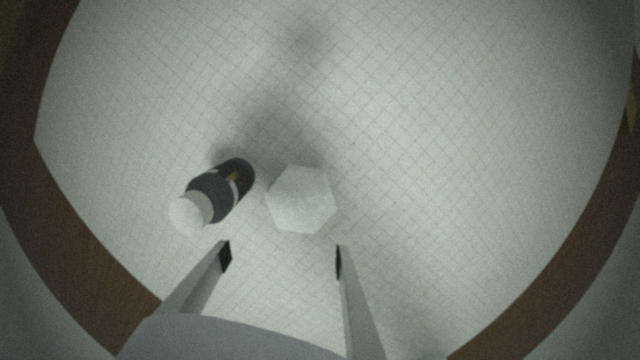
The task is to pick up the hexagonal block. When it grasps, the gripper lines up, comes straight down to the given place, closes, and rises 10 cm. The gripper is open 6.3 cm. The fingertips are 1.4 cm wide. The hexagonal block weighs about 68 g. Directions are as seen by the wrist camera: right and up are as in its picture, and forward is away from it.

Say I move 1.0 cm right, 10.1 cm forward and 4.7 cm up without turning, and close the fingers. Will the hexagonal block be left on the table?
Yes.

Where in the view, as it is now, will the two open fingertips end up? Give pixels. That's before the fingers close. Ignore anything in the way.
[276, 174] and [339, 176]

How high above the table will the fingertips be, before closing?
1.3 cm
